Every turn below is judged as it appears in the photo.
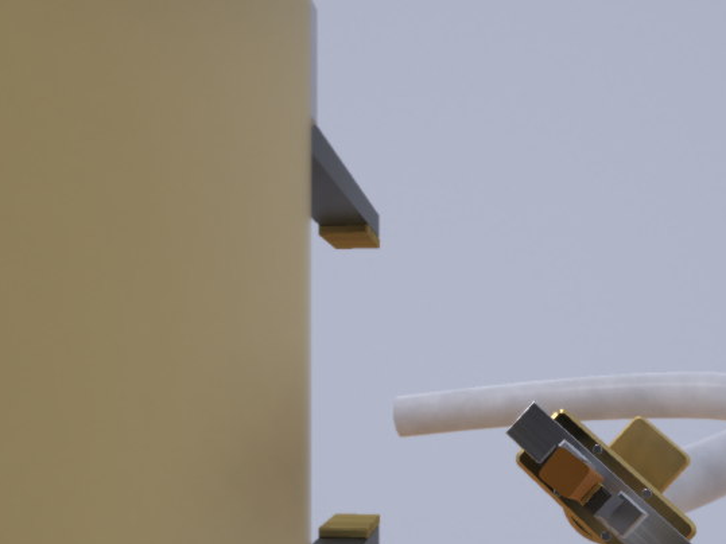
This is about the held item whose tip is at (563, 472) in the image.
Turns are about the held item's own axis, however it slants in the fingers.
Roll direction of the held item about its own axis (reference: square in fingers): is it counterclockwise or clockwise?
Counterclockwise
